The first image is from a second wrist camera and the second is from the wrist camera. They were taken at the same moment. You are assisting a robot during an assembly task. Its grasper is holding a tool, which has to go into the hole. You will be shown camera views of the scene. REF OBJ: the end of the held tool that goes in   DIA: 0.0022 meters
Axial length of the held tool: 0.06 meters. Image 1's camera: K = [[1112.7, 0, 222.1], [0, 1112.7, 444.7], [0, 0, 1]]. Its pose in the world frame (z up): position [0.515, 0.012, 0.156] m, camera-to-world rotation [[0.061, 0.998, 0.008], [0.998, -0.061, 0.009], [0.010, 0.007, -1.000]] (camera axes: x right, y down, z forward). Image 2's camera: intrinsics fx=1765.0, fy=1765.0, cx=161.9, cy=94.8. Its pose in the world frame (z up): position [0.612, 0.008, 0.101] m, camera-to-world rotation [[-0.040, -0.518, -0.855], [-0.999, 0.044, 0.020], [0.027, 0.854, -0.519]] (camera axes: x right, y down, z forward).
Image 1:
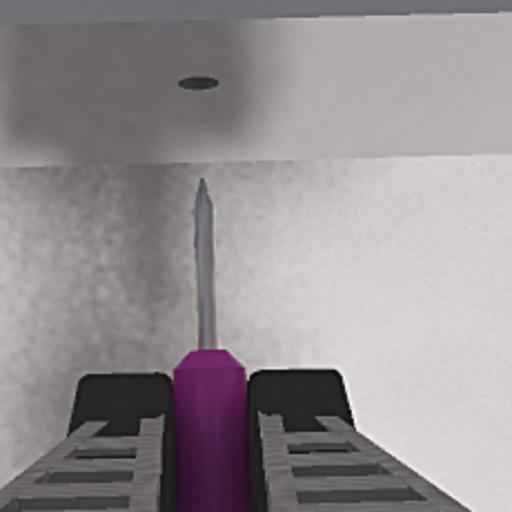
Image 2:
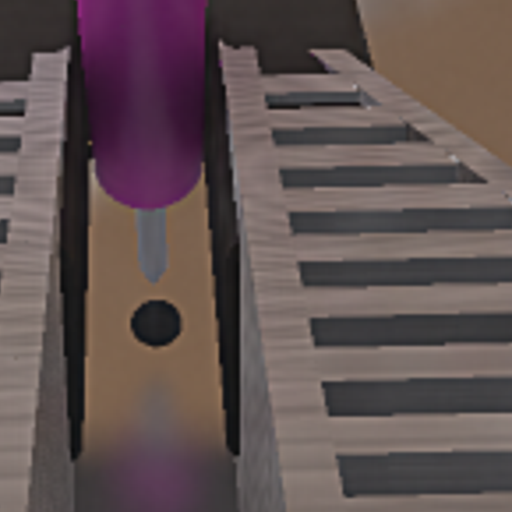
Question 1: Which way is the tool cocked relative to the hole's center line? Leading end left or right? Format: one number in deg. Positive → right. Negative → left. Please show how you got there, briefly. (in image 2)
Leading end at [153, 282]
30 mm back along its center line: [144, 76]
If it were straight, that would be at [148, 76]
The difference has a component of 3.4 px left
At about 16.04 px/mm, that's 3.4 / 16.04 = 0.2 mm
Its rear end leans asin(0.2 / 30) = 0° that way
Answer: 0
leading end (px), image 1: [202, 178]
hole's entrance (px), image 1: [198, 83]
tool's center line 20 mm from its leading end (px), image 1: [209, 376]
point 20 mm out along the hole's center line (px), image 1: [204, 280]
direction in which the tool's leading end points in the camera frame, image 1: [-0.04, -1.00, -0.01]
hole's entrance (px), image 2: [156, 323]
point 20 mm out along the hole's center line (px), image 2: [153, 210]
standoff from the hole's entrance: 9.8 mm
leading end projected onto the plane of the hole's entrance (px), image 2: [155, 334]
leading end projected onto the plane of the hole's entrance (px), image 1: [199, 80]
